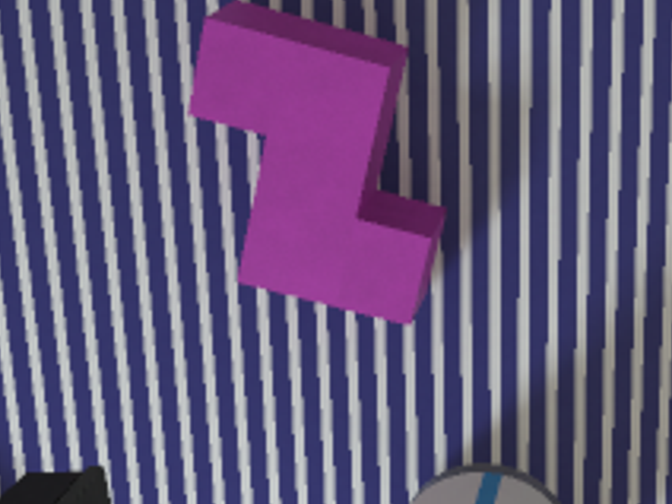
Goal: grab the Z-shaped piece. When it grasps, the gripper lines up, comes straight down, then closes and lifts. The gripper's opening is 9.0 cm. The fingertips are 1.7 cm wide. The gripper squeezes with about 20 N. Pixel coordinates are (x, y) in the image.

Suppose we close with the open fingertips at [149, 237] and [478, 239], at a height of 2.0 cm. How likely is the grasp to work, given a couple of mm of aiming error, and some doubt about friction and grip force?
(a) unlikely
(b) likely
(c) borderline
c
